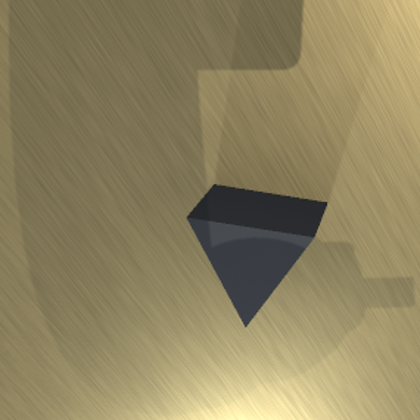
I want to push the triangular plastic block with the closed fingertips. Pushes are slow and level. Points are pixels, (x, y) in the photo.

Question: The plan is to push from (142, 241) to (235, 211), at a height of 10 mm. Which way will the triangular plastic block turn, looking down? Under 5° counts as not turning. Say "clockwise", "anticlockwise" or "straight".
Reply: clockwise

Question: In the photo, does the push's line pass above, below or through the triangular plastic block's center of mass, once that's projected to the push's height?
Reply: Above it

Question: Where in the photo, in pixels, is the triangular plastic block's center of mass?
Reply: (259, 243)

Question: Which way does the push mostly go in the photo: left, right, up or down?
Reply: right
